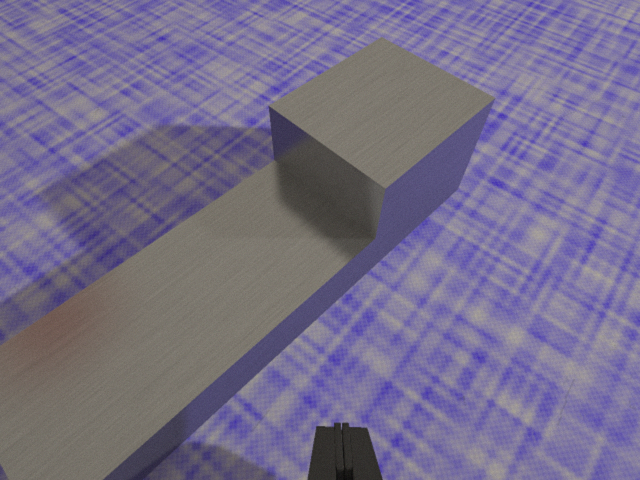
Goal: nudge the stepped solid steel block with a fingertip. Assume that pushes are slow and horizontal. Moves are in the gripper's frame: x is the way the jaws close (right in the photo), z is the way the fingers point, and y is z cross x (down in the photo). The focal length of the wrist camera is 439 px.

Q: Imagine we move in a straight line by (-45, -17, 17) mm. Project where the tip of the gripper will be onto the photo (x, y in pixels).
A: (158, 335)

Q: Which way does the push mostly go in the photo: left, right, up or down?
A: left

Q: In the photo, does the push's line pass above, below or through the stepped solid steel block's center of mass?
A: Below it

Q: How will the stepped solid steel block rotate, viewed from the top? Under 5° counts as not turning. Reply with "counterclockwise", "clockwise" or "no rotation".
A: clockwise

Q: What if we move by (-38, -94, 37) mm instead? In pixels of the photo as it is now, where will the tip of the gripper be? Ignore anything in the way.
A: (200, 26)
